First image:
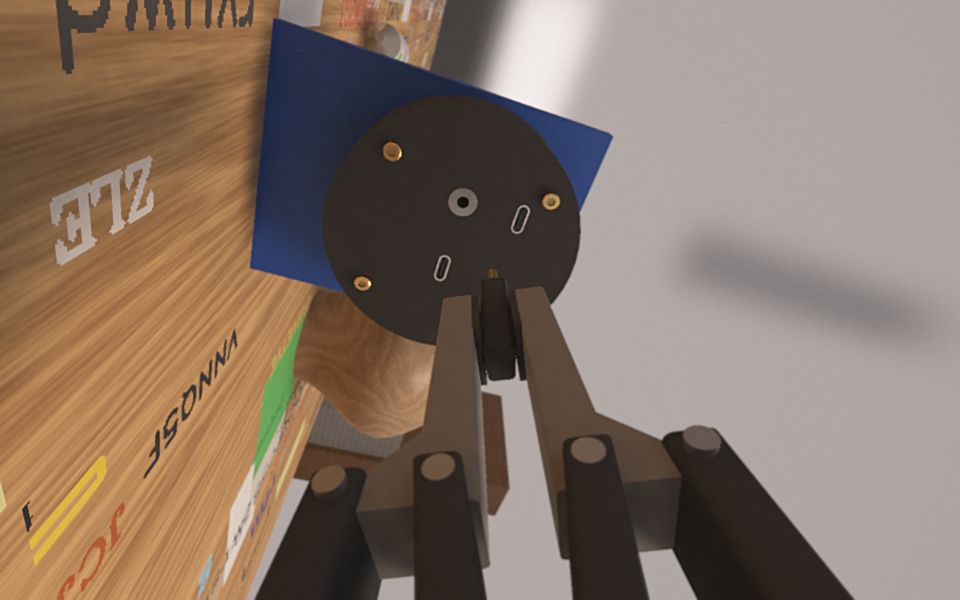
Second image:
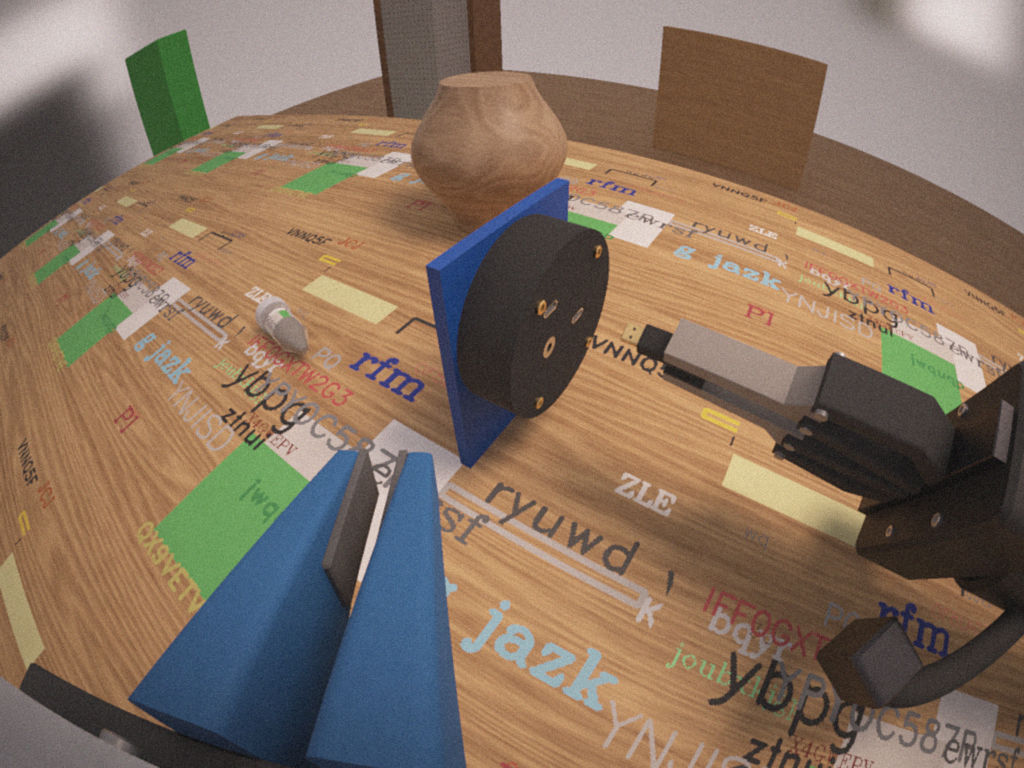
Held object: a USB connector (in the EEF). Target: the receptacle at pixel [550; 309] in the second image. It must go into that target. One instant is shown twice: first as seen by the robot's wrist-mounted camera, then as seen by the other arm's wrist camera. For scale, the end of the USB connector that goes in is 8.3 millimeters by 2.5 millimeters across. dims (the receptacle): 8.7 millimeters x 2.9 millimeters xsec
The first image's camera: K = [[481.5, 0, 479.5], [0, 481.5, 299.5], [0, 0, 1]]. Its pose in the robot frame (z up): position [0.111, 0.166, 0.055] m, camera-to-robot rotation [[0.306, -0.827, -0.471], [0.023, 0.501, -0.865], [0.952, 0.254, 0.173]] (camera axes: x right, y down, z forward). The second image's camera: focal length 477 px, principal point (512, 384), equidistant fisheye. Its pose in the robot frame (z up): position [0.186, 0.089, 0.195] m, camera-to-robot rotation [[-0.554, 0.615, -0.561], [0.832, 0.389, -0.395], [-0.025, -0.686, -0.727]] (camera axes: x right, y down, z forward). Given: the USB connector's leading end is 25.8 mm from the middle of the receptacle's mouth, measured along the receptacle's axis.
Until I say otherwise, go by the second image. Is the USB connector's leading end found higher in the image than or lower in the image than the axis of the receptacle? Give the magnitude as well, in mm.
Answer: higher, 2 mm
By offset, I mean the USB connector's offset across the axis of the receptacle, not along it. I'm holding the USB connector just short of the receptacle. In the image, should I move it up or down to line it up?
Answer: down
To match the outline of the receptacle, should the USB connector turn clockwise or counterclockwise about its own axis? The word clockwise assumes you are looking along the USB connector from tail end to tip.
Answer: clockwise
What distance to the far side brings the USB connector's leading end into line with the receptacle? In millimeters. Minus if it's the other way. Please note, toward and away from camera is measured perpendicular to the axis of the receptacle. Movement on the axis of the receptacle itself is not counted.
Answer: -13
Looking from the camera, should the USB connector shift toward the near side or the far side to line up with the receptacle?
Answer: Near side
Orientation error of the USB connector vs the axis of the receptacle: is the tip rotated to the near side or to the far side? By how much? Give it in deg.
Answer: near side, 1°
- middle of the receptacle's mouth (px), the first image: (520, 219)
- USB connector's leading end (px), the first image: (493, 281)
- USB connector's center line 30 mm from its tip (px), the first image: (498, 346)
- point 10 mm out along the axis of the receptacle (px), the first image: (523, 231)
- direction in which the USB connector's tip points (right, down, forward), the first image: [-0.02, -0.52, 0.85]
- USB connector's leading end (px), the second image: (624, 331)
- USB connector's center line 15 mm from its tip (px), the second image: (661, 345)
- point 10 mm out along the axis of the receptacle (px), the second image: (574, 318)
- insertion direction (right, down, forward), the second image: [-0.83, -0.39, 0.40]
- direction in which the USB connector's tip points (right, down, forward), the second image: [-0.84, -0.37, 0.38]
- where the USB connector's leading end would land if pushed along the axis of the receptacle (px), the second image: (564, 308)
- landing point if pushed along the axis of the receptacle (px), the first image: (489, 244)
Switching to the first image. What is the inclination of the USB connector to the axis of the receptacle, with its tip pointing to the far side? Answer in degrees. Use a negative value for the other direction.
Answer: -1
